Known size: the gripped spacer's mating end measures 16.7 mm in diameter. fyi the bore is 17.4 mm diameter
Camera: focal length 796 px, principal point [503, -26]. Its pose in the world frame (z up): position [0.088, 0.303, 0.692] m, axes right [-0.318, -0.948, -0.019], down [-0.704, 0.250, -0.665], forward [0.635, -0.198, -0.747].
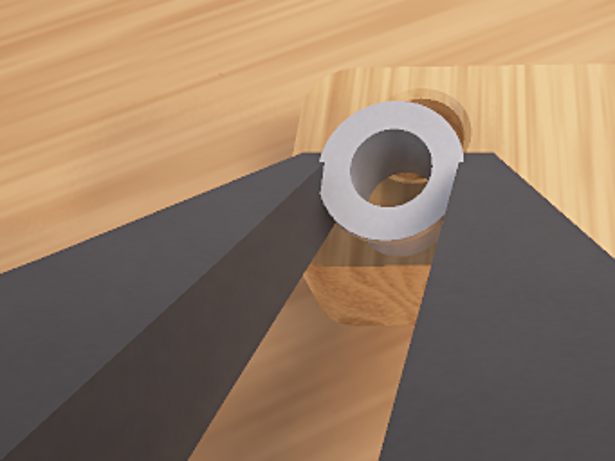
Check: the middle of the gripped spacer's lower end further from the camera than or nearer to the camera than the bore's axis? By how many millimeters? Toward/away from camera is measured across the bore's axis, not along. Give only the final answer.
Nearer, 14.4 mm
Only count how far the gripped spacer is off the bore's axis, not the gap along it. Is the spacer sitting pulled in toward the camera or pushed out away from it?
Pulled in toward the camera, 14.4 mm.
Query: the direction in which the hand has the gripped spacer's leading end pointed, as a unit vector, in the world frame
[0.11, -0.02, -0.99]
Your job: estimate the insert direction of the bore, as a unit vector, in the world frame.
[0.00, 0.00, -1.00]
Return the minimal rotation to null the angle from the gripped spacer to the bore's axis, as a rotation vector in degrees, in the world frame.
[1, 6, 0]
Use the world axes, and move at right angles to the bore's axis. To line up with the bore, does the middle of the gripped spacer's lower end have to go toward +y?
No
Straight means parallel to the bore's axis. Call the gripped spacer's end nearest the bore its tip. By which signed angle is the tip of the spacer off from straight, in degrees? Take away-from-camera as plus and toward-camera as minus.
+7°
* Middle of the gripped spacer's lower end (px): [403, 207]
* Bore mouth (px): [417, 133]
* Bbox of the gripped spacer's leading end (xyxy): [355, 162, 451, 256]
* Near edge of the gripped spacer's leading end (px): [413, 254]
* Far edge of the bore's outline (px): [408, 96]
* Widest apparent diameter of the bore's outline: 93 px
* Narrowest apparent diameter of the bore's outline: 80 px
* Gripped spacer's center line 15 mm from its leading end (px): [394, 175]
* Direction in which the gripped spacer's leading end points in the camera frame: [0.00, 0.58, 0.82]
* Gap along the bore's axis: 1.1 mm
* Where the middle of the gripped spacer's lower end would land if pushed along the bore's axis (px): [404, 210]
